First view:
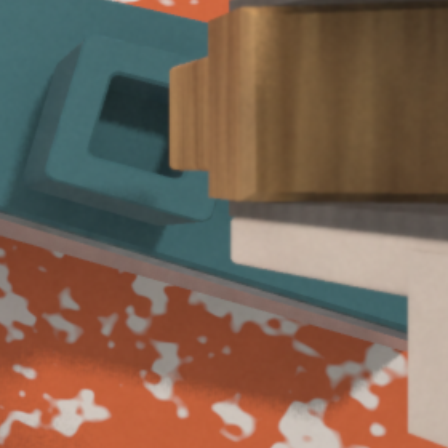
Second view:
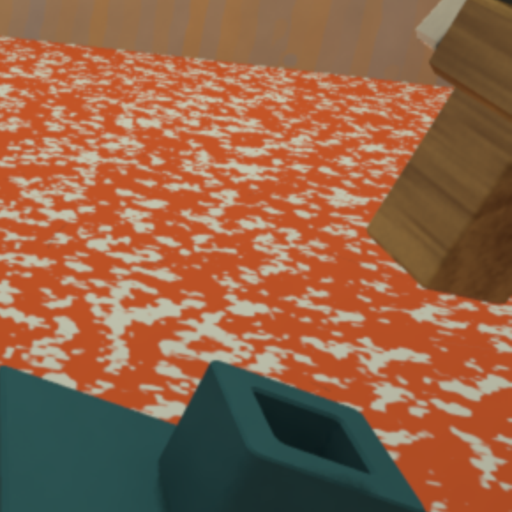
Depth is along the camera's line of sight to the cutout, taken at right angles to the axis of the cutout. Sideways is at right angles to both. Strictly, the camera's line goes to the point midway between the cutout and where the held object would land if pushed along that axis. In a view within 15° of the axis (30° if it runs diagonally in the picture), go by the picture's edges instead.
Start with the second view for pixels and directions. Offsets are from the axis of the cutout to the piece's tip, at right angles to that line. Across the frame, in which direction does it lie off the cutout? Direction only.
right

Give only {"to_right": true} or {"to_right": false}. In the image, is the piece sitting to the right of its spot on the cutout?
{"to_right": true}

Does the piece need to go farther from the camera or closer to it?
Farther from the camera, by 2 mm.

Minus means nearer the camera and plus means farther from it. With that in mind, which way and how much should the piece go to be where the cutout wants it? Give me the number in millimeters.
+2 mm

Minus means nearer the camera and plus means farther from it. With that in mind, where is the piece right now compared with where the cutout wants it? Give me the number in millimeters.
-2 mm

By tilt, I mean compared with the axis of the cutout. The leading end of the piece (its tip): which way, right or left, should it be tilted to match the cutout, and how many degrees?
Right, 3°

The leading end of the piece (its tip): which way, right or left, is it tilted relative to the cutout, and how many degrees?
Left, 3°

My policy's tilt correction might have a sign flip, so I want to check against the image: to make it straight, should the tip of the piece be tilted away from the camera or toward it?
The tip should be tilted toward the camera.
